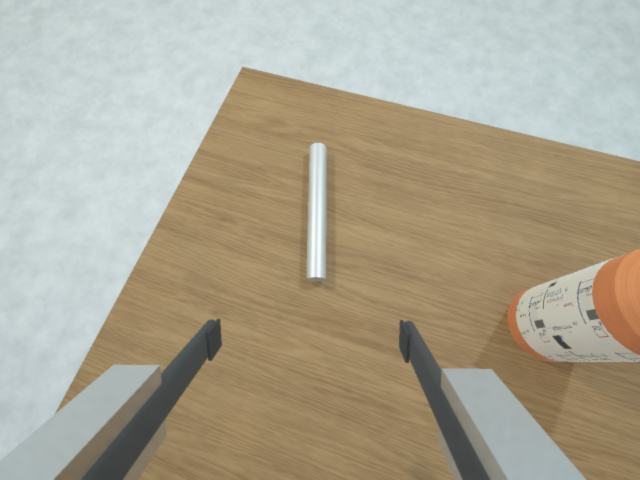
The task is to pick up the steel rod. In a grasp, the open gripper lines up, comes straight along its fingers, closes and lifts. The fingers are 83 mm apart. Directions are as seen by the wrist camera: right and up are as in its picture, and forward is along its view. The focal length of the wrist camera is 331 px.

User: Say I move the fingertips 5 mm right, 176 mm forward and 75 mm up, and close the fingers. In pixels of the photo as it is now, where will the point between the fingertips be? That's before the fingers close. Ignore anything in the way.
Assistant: [319, 207]

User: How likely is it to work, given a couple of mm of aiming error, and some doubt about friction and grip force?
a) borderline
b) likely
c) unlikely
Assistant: b

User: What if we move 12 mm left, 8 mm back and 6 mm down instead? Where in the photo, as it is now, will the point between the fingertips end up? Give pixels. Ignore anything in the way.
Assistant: [281, 351]

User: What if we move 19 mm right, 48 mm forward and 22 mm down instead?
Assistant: [343, 345]

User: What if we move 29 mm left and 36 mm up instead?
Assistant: [247, 256]

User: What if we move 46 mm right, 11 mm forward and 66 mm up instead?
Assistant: [402, 194]
